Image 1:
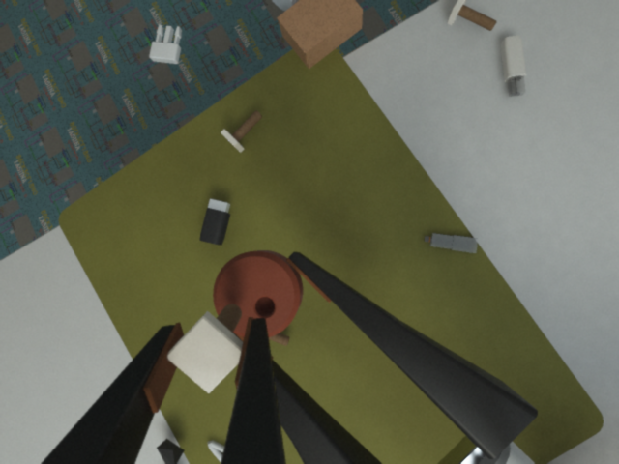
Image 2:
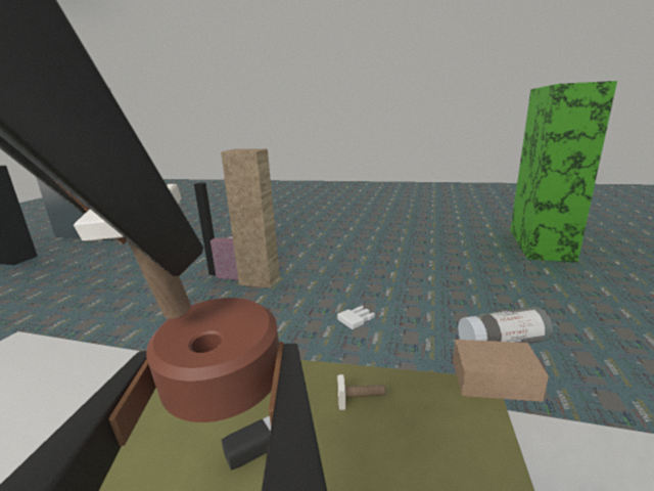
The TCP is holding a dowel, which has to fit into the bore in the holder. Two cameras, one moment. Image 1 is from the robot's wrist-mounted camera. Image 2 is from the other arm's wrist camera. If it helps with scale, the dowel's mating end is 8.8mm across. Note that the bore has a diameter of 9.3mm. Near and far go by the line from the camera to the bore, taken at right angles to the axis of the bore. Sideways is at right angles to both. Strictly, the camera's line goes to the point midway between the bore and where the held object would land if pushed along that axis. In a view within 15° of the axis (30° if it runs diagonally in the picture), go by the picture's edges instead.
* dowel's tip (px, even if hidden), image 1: (232,312)
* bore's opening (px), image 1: (264,306)
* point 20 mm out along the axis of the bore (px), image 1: (254,316)
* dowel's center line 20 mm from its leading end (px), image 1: (221,331)
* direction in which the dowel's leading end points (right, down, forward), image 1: [-0.01, -0.13, 0.99]
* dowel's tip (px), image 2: (178,311)
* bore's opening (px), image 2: (206,341)
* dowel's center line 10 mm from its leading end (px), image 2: (167,288)
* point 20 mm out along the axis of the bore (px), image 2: (193,286)
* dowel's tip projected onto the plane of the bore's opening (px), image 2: (182,326)
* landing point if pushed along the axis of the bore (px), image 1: (236,310)

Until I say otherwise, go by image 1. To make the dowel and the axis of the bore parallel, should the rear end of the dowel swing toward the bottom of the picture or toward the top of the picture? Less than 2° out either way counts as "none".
up

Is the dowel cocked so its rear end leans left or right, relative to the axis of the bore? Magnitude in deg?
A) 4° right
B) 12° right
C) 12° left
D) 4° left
A

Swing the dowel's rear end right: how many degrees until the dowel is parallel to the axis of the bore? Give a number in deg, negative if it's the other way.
-4

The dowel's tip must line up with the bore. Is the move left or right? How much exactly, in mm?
13.4 mm right

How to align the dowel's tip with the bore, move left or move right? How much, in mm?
13.4 mm right

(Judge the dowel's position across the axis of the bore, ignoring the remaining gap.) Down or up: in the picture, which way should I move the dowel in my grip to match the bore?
up

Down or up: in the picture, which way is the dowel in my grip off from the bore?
down

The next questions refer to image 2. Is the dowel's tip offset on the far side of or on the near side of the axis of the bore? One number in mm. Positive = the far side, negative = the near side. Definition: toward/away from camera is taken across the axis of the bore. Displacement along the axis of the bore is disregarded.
12.1

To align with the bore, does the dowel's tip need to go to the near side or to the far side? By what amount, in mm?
12.1 mm to the near side
